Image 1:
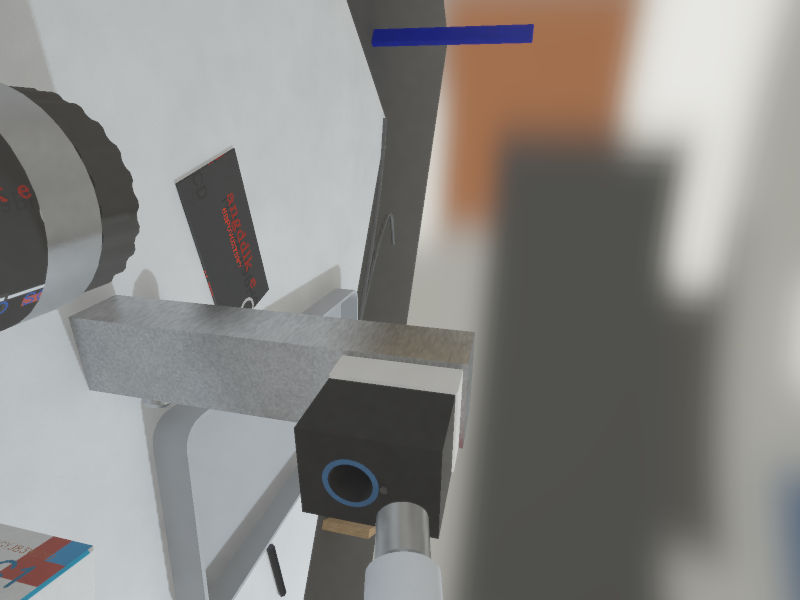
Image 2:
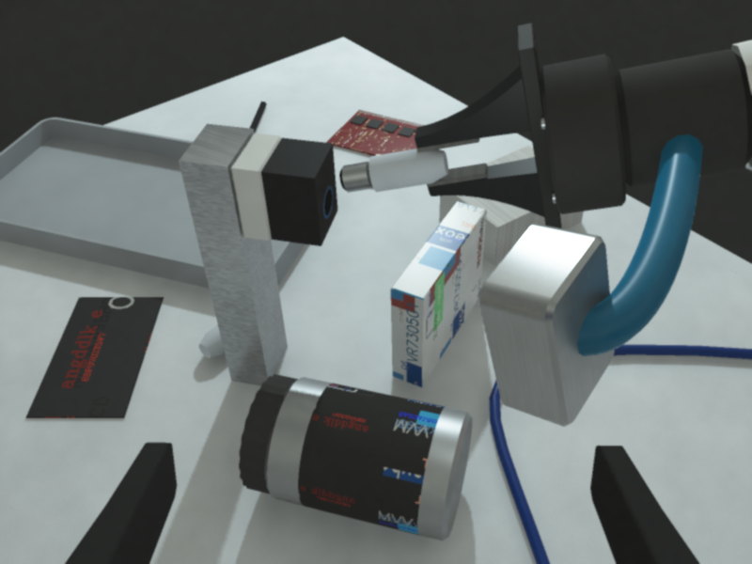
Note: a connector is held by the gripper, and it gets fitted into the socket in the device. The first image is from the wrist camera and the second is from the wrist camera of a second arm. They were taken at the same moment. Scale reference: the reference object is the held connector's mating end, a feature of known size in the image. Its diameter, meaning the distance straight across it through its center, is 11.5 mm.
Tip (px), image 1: [402, 512]
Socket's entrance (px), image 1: [350, 483]
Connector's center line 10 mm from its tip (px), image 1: [402, 555]
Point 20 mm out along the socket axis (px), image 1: [318, 551]
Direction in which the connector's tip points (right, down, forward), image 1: [-0.01, -0.49, 0.87]
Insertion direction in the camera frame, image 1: [0.23, -0.37, 0.90]
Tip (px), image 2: [342, 179]
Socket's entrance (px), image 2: [328, 202]
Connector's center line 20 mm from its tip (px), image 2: [388, 172]
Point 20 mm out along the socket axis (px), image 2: [372, 207]
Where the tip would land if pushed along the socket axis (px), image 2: [324, 177]
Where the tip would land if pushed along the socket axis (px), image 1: [410, 485]

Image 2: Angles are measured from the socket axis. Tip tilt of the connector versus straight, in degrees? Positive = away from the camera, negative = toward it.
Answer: +3°

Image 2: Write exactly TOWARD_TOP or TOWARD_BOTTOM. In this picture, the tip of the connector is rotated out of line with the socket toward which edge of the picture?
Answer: TOWARD_BOTTOM

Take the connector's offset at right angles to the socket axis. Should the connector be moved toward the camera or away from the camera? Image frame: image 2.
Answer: away from the camera

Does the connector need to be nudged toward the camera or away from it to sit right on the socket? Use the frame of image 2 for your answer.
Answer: Away from it

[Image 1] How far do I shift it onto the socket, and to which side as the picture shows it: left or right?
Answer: 14 mm to the left

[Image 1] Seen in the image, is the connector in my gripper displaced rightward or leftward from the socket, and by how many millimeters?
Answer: Rightward, 14 mm

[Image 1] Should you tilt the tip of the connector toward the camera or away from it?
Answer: away

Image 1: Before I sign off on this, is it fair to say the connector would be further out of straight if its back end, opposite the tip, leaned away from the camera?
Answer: Yes
